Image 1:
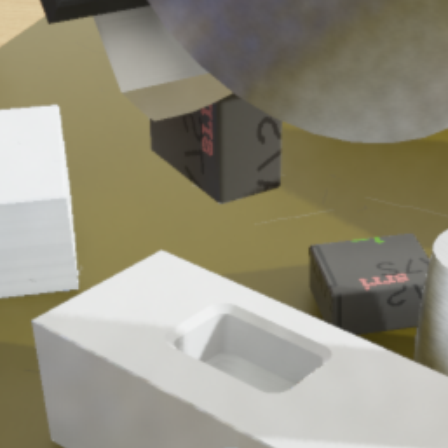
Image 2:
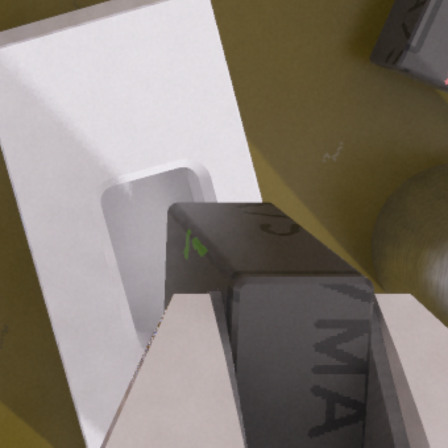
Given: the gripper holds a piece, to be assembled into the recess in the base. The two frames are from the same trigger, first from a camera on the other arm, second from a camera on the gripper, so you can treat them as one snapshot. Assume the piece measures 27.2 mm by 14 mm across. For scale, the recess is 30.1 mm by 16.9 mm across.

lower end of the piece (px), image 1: (214, 168)
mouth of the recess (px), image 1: (247, 345)
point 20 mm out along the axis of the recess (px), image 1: (243, 262)
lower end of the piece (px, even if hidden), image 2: (217, 303)
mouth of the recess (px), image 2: (170, 263)
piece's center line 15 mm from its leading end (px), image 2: (253, 349)
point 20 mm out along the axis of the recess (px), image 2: (198, 302)
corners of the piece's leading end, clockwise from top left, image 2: (170, 205), (272, 205), (262, 399), (163, 399)
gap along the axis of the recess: 39 mm
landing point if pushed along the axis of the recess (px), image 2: (158, 228)
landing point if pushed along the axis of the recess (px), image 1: (223, 335)

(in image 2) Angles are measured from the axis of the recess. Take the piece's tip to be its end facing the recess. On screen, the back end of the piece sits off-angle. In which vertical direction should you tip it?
Up

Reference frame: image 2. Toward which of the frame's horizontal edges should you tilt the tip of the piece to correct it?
Toward the bottom edge

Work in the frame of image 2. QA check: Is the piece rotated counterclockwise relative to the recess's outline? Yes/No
No

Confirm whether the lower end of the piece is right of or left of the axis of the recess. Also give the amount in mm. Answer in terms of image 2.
2 mm left

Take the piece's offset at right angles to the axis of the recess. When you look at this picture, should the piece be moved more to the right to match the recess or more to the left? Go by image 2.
right

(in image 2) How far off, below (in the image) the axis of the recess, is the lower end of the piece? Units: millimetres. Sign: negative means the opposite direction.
-6

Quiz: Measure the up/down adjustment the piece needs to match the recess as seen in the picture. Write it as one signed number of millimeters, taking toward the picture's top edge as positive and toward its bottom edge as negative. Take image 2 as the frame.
-6 mm
